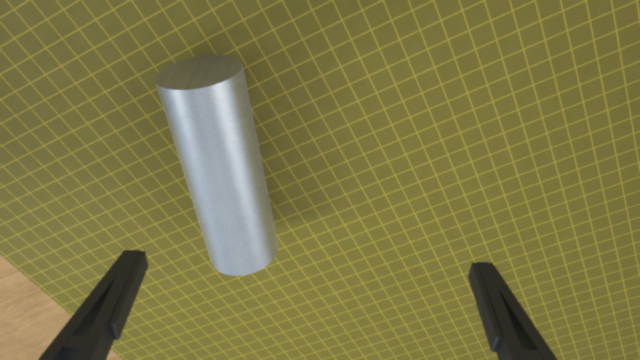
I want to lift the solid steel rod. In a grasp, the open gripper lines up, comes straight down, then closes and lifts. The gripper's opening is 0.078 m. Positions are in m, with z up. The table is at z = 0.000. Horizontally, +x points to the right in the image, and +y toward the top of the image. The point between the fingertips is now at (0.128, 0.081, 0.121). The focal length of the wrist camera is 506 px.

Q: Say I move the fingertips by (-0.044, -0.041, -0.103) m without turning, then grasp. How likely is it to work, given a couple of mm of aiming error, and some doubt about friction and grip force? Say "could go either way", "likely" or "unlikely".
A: likely

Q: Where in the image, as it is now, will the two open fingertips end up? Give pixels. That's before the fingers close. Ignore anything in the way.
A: (134, 163) and (305, 169)
